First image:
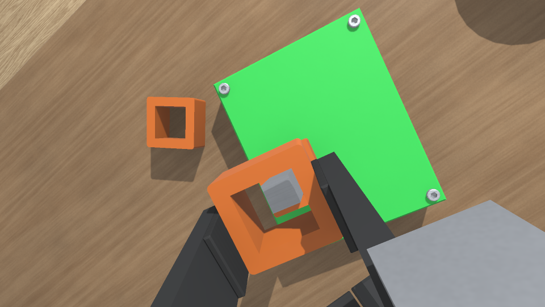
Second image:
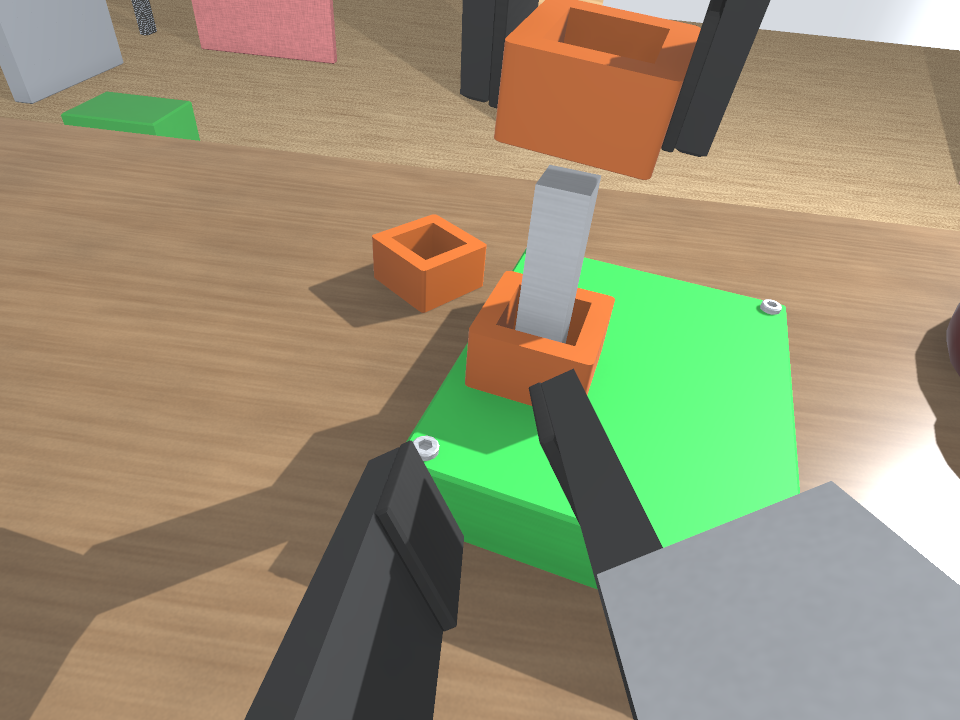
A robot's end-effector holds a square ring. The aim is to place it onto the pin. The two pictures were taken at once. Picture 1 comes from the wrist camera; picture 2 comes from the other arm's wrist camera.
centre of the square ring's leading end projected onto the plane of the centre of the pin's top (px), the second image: x=577, y=178
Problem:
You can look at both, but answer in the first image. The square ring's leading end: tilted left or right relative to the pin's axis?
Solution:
left
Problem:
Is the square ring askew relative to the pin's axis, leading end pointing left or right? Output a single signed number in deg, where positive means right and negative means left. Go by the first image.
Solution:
-5
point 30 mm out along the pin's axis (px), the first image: x=266, y=216
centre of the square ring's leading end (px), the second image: x=587, y=127
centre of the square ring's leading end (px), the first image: x=277, y=194
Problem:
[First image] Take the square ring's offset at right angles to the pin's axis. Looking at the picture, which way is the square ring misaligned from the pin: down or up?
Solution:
Up
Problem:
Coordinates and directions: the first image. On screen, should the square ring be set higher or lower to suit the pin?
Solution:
lower
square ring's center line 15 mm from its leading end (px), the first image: x=275, y=208
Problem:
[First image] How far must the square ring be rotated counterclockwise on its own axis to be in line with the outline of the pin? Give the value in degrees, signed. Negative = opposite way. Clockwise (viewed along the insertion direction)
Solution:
0
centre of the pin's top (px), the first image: x=280, y=194
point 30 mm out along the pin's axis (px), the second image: x=596, y=23
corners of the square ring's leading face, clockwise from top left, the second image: x=536, y=83, x=671, y=116, x=649, y=182, x=491, y=140
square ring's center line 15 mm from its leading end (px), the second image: x=605, y=50
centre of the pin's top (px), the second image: x=569, y=179
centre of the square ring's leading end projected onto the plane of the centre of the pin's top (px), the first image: x=282, y=188
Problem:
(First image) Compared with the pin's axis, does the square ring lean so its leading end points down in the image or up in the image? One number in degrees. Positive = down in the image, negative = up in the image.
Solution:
-4
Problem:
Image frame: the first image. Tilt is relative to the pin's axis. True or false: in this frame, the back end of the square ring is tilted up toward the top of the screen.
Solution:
False
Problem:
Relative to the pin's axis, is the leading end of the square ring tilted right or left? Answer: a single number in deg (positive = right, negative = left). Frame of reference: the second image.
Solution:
-2
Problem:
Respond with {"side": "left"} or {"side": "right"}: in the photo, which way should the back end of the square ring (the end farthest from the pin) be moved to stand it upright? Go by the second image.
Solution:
{"side": "left"}
